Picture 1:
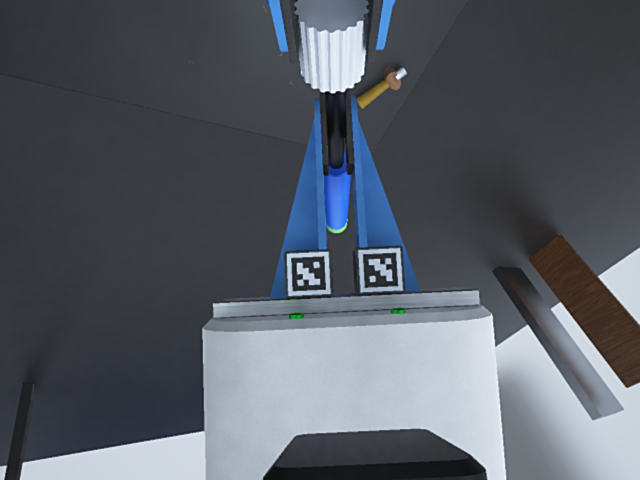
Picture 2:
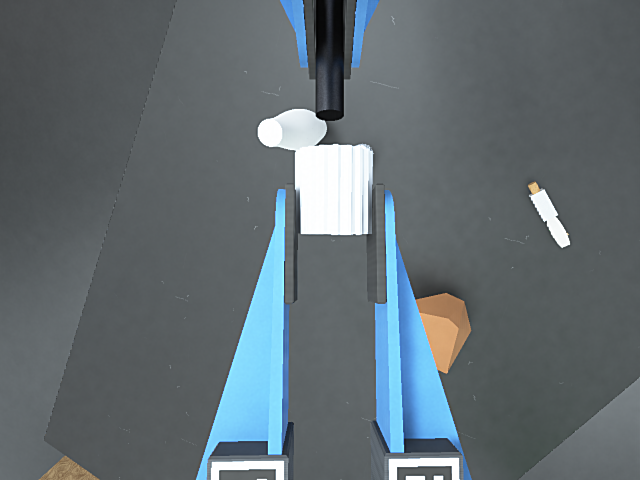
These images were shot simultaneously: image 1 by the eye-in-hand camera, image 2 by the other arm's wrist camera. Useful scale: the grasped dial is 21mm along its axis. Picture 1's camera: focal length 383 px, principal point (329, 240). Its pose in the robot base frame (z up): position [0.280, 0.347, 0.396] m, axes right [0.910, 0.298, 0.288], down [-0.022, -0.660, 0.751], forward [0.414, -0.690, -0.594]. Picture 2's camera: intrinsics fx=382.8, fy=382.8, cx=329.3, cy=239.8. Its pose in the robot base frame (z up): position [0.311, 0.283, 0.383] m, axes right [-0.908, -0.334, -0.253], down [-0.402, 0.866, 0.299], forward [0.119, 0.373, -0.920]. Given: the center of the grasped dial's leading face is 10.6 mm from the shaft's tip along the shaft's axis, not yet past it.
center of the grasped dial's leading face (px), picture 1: (332, 68)
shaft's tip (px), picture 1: (335, 84)
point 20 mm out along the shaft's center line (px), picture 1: (335, 39)
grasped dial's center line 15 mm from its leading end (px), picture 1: (331, 24)
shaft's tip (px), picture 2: (329, 115)
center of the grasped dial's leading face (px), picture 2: (334, 152)
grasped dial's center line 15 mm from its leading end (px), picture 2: (333, 211)
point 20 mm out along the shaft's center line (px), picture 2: (329, 190)
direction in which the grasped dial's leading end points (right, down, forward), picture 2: [0.01, -1.00, -0.04]
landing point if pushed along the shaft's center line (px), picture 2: (334, 112)
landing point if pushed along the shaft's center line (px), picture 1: (332, 90)

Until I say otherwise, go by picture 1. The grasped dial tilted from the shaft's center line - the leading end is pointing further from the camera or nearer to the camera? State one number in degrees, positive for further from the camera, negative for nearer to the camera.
-7

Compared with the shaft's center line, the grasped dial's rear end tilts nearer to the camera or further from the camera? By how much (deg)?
further, 7 degrees

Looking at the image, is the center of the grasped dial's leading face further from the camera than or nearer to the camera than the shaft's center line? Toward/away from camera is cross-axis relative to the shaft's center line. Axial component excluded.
nearer

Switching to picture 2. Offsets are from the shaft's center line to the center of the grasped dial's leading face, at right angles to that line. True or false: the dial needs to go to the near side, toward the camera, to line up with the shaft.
False

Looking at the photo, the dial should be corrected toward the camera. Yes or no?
No
